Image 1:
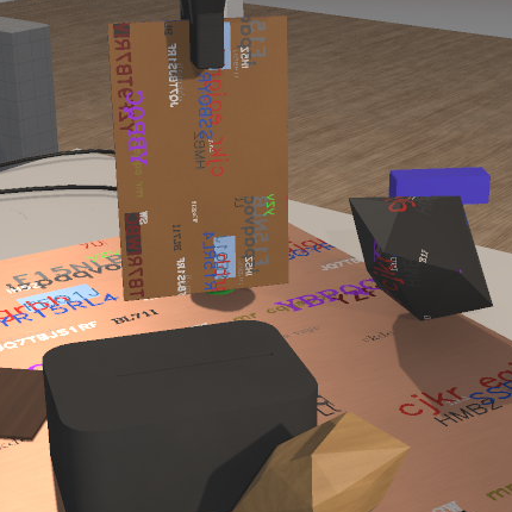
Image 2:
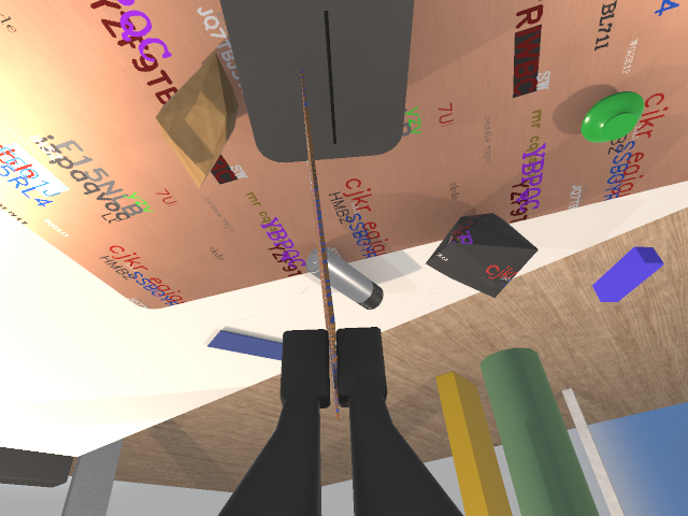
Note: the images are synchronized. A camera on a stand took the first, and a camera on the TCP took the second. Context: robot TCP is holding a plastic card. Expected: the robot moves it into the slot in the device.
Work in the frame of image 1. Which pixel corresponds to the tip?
[207, 291]
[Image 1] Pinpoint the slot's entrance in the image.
[195, 364]
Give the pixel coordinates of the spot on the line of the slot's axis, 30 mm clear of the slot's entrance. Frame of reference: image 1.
[193, 282]
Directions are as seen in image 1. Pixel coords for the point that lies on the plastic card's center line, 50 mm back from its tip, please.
[202, 139]
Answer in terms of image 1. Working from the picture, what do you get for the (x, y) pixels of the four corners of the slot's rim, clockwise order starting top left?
[118, 374], [268, 353], [270, 354], [119, 376]
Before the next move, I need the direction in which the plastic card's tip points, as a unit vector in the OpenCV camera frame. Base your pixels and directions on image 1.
[0.00, 0.94, 0.35]
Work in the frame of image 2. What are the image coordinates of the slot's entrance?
[331, 86]
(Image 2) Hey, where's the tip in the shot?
[308, 142]
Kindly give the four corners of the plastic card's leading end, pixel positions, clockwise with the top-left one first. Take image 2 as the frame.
[300, 71], [303, 71], [313, 196], [311, 196]
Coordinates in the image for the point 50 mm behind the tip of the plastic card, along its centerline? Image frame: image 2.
[321, 256]
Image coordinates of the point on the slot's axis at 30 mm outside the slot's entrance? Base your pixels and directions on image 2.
[336, 134]
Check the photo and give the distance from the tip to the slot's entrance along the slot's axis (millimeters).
30.6 mm
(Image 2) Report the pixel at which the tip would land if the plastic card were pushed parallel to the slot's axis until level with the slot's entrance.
[306, 93]
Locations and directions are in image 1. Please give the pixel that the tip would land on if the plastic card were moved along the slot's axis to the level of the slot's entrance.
[209, 376]
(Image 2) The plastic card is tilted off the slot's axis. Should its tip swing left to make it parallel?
no
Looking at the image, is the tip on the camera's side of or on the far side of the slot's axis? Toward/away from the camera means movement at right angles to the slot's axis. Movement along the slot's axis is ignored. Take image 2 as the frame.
far side
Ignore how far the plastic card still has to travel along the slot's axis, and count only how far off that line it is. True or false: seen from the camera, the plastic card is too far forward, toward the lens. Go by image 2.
False
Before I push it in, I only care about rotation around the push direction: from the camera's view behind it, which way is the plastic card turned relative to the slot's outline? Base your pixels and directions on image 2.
Clockwise
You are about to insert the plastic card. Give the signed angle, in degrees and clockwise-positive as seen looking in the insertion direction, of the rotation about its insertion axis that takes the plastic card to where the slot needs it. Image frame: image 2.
-2.0°
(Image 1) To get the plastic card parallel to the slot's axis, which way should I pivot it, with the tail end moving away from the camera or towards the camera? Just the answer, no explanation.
towards
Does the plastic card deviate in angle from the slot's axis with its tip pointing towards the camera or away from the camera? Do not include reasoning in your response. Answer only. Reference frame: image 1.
towards
